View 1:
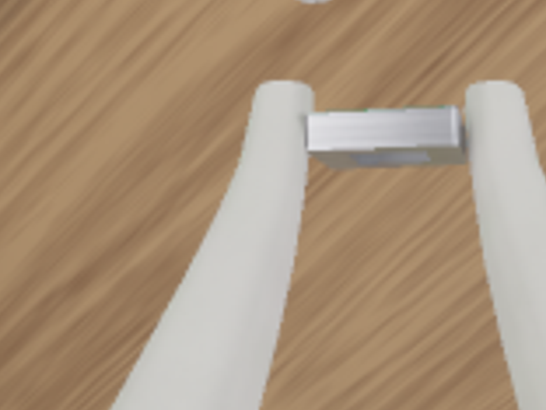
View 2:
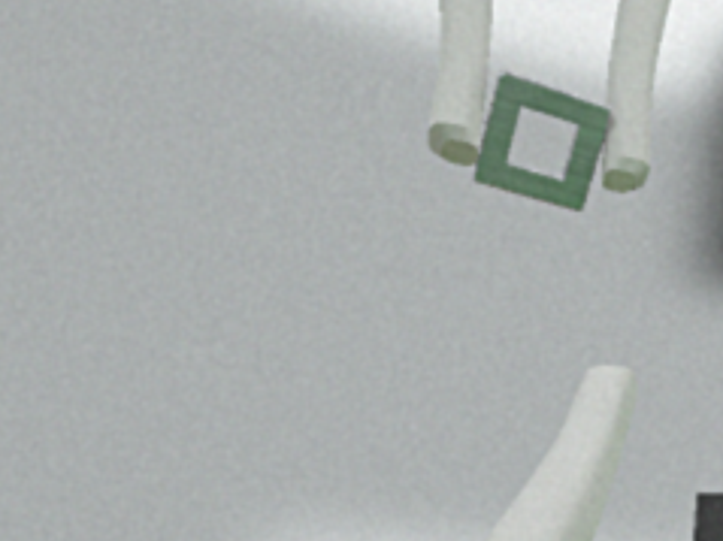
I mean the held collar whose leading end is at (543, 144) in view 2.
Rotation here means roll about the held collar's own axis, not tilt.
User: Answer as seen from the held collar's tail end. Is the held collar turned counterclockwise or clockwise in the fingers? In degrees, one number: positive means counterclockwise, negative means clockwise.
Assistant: 7
